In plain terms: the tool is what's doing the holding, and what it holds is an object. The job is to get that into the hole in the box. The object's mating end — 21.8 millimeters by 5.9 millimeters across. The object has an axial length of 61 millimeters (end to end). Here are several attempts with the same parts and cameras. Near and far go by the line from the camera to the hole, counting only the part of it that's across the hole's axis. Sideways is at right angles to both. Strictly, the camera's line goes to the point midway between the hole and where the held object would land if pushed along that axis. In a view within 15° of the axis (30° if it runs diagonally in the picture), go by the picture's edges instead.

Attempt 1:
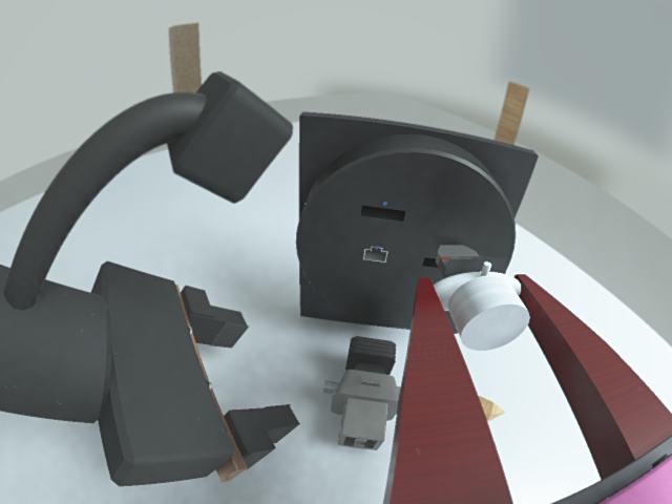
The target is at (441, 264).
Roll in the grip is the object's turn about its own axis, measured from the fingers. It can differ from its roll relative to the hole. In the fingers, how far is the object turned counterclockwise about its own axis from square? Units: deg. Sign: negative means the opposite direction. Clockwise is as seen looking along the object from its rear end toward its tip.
0
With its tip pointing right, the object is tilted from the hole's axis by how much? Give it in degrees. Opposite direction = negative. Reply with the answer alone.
-10
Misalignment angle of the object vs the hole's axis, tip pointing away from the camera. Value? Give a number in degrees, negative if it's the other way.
4
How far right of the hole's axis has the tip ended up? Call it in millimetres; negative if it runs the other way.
7.2
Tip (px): (451, 247)
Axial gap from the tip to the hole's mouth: 2.5 mm

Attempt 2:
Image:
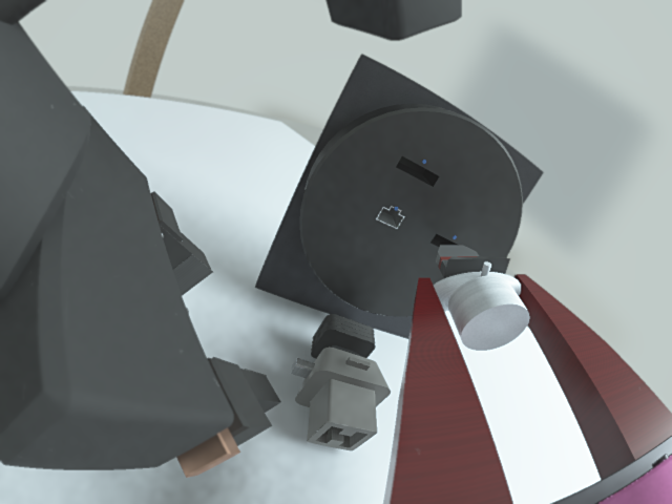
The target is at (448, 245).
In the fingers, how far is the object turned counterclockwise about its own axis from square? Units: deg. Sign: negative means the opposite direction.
0
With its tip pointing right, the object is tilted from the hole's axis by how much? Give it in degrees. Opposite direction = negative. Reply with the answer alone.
0
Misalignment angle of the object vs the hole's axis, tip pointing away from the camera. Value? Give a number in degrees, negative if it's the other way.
0
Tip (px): (451, 247)
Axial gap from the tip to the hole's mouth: 6.2 mm

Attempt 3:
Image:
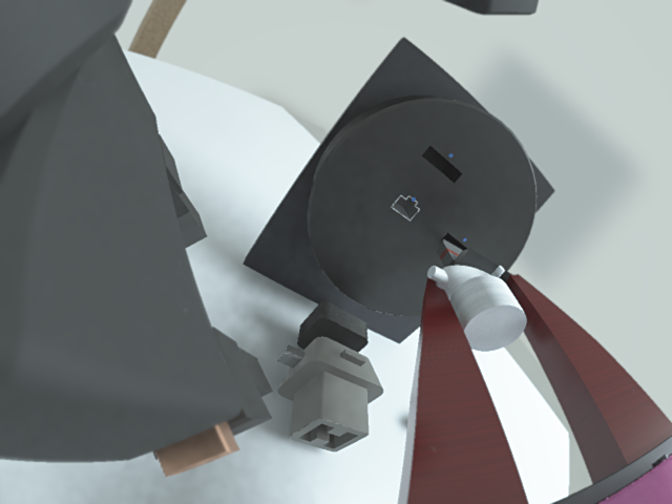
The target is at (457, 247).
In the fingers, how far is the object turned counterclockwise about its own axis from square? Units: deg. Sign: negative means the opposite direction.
-29
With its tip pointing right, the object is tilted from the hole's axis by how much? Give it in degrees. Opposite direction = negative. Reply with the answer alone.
0
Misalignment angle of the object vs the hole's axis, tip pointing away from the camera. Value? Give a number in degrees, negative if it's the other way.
-1
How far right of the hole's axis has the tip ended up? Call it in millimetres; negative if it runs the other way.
-3.1
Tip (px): (450, 246)
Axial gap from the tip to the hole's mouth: 0.3 mm

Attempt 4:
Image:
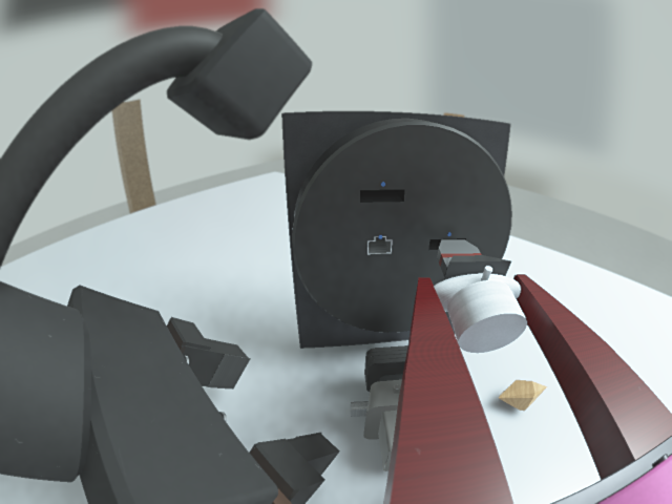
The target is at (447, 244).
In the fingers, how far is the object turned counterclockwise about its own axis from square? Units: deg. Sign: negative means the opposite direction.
0
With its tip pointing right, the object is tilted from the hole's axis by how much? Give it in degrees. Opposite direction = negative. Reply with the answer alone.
10
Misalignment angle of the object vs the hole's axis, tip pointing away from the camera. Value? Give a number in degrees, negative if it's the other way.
-4
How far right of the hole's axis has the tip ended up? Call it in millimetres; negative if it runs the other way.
2.6
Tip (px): (452, 242)
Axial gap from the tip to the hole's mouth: 5.3 mm

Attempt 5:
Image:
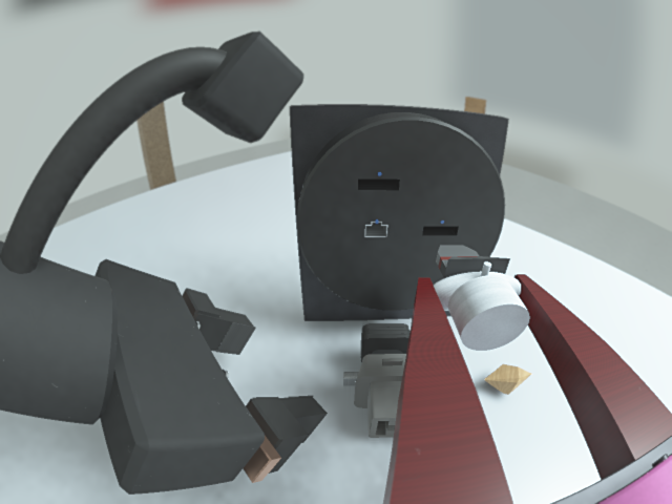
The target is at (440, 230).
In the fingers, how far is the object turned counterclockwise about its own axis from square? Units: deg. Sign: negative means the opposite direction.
0
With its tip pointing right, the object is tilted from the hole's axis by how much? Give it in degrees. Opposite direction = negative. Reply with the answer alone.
0
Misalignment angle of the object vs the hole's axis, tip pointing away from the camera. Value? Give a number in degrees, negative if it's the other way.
0
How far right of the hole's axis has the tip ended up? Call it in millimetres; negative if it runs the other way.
0.0
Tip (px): (451, 247)
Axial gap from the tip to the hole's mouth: 19.4 mm

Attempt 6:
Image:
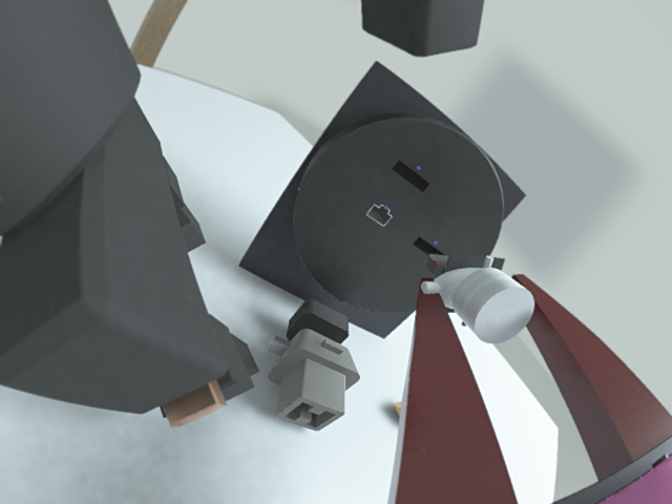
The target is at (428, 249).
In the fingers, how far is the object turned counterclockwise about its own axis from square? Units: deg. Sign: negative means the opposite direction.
-10
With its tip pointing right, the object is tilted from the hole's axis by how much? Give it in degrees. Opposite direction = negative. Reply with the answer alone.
-13
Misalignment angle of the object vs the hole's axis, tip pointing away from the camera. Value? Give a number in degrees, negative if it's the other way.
4
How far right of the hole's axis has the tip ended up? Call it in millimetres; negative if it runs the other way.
2.9
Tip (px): (438, 258)
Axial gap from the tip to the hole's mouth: 18.6 mm

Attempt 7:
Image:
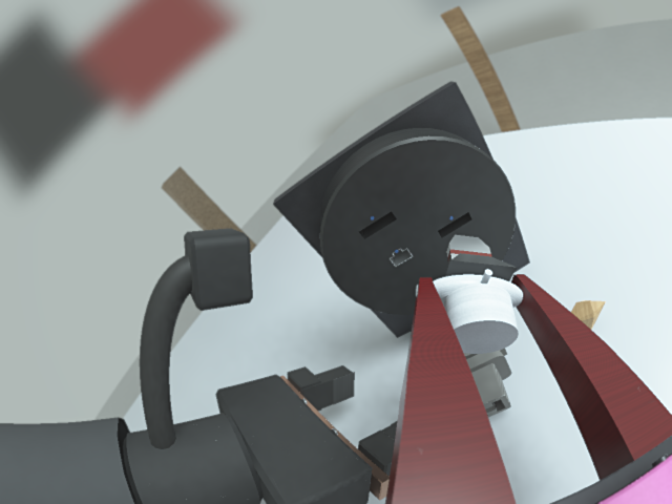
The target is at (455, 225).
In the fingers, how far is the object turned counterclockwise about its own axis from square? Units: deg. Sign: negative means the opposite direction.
1
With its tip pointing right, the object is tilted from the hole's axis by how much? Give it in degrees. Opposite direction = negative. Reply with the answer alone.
15
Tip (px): (465, 238)
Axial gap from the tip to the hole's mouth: 23.2 mm
